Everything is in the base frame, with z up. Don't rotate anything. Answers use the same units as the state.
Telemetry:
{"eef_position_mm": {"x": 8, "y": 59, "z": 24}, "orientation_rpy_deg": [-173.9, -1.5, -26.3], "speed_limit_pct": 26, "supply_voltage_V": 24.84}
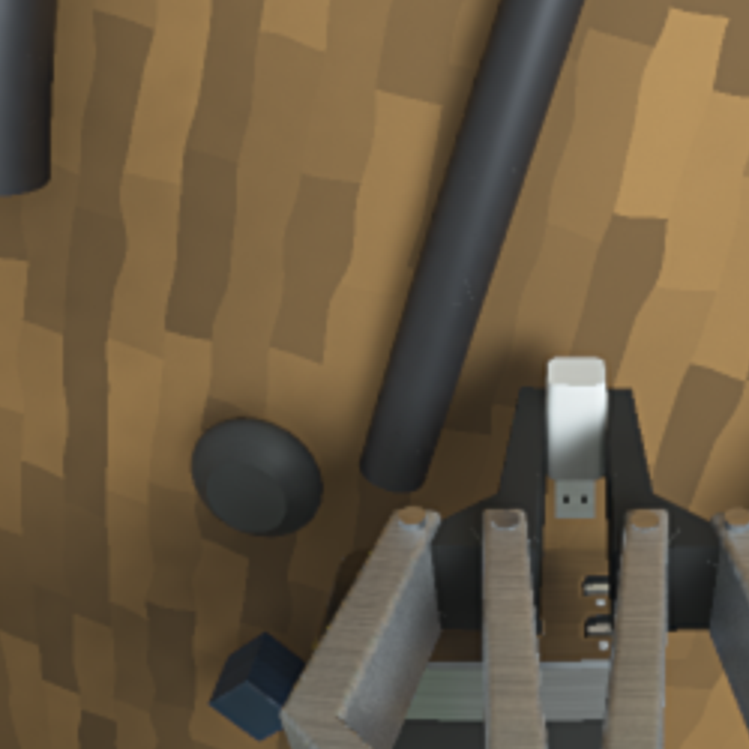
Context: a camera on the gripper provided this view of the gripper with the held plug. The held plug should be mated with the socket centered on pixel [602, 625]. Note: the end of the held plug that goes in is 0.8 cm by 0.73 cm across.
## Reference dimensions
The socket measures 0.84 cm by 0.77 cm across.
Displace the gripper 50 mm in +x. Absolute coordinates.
{"x": 58, "y": 59, "z": 24}
